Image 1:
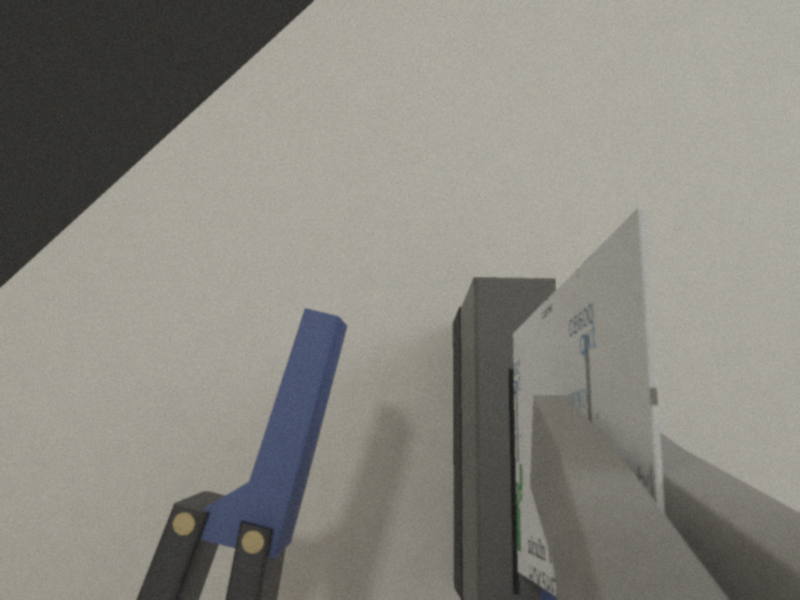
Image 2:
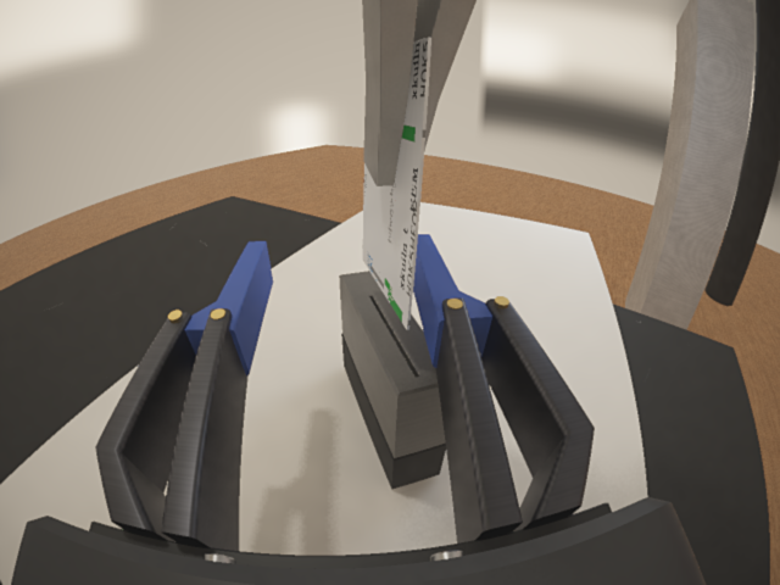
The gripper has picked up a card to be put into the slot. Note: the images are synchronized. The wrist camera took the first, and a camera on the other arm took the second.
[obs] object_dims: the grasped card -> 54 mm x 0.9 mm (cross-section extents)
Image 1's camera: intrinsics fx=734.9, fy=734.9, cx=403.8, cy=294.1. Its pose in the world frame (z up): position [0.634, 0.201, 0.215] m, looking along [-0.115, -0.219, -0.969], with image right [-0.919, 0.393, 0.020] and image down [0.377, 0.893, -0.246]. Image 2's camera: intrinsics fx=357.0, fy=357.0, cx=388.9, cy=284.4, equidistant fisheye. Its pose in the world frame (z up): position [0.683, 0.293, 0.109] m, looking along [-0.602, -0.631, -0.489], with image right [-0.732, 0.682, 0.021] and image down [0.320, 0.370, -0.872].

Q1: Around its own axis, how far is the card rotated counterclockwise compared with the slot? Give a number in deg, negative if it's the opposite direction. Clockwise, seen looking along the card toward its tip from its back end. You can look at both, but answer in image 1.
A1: 0

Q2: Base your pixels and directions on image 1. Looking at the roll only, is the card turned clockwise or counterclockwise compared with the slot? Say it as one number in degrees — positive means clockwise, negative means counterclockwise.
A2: 0

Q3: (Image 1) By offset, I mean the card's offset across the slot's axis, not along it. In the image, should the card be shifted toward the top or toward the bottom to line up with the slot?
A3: Toward the bottom

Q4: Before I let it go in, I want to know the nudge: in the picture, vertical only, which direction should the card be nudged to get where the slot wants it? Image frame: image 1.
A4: Down

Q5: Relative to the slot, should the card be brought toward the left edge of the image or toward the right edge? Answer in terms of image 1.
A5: It should be brought toward the right edge.

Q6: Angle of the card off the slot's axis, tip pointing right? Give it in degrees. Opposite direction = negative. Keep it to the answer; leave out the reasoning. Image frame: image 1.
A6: -1

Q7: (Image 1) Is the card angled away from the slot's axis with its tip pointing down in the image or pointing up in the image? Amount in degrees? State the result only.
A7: 0°
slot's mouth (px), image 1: (513, 478)
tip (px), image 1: (517, 448)
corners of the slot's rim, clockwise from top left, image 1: (508, 372), (514, 372), (519, 591), (513, 591)
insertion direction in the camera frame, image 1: [-0.02, 0.25, 0.97]
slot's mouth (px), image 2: (390, 330)
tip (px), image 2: (382, 289)
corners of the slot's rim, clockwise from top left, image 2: (369, 296), (372, 296), (418, 374), (414, 375)
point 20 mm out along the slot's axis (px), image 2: (392, 285)
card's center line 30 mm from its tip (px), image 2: (385, 214)
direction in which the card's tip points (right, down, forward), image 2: [-0.04, 0.87, 0.49]
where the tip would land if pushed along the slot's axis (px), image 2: (381, 321)
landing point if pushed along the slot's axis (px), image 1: (507, 450)
